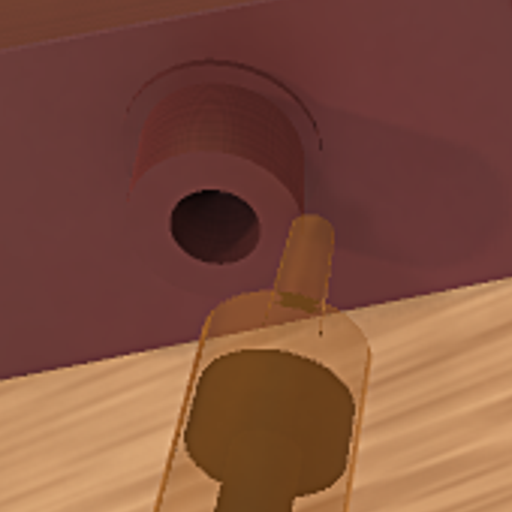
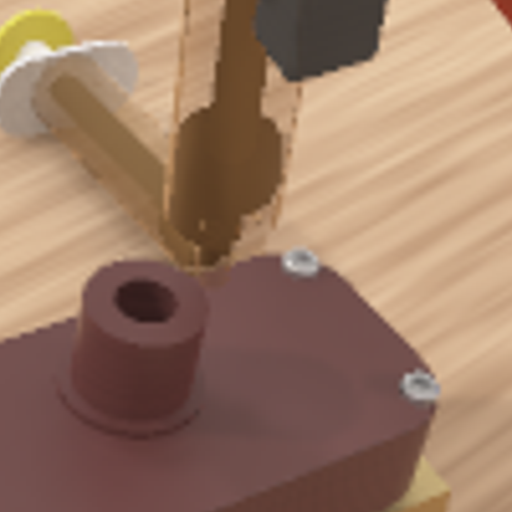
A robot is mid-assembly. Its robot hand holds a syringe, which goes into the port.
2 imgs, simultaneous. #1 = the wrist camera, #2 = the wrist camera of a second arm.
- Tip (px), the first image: (313,230)
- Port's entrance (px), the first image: (215,227)
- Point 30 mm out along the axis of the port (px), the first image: (195,415)
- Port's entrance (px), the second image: (146,301)
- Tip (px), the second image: (212,277)
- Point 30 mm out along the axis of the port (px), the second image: (178,133)
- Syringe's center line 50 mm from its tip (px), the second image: (245,37)
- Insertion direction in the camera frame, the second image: [-0.16, 0.78, 0.61]
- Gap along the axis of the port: 2 mm
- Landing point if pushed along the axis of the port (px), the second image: (209,287)
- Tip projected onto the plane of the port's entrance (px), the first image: (313,220)
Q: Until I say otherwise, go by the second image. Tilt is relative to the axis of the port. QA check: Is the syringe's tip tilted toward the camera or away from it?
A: The tip is tilted 13° away from the camera.
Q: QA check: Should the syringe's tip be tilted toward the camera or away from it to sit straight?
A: The tip should be tilted 13° toward the camera.
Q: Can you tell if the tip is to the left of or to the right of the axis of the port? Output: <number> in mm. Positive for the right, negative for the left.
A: 8
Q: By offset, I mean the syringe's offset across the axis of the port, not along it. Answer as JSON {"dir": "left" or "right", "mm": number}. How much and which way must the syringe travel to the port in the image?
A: {"dir": "left", "mm": 8}
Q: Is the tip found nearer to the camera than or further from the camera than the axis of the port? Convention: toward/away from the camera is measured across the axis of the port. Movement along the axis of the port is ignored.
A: Further
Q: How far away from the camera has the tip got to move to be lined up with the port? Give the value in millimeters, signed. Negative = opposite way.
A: -6
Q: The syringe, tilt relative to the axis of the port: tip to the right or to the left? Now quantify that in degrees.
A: Right, 3°
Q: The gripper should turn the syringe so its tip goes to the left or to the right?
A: So the tip goes to the left.
